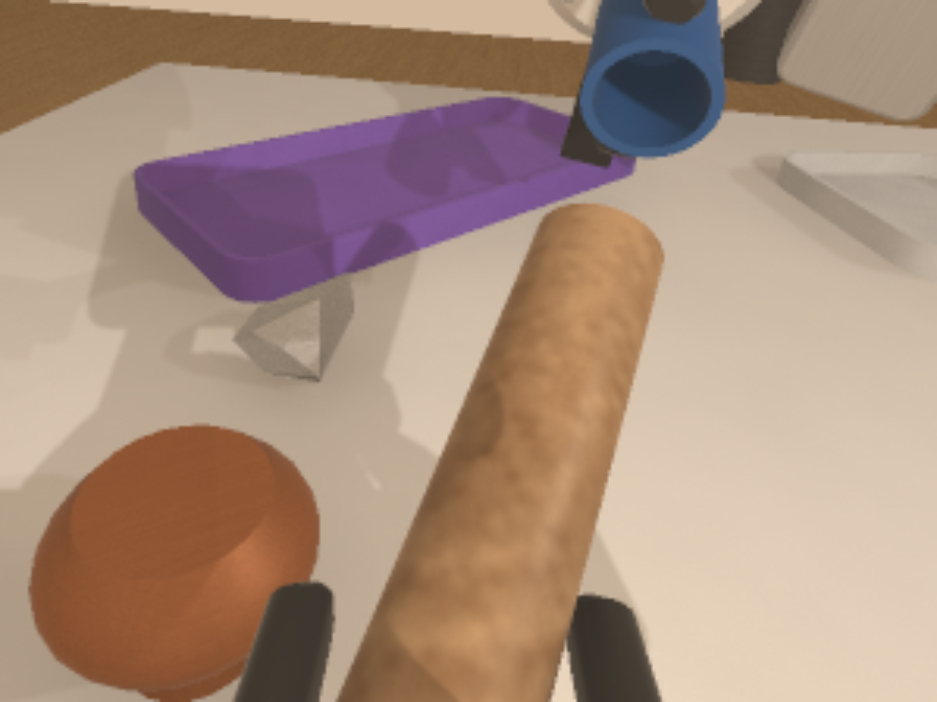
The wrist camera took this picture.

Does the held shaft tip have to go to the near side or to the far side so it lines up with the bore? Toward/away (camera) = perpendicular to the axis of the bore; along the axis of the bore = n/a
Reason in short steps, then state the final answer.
Tip at [598, 249], bore at [650, 101]
Gap along the axis ≈ 31.2 mm
Pushed straight in, it lands at [614, 123]
Its miss has a component of 23.1 px to the far side
Scale that way ≈ 5.17 px/mm
Offset = 23.1 / 5.17 = 4.5 mm
Answer: near side
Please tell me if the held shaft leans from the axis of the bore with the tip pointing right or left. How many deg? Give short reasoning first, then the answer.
Tip at [598, 249]
50 mm back along its center line: [465, 636]
If it were straight, that would be at [545, 651]
The difference has a component of 86.0 px left
At about 11.5 px/mm, that's 86.0 / 11.5 = 7.5 mm
Its back end leans asin(7.5 / 50) = 9° that way, so its tip points right
Answer: right, 9 degrees
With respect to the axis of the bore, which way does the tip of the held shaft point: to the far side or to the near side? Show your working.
If it were straight, the held shaft would be seen about 44° from end-on
It's seen about 50° from end-on
Its back end leans 50 - 44 = 6° to the far side, so its tip points to the near side
Answer: near side
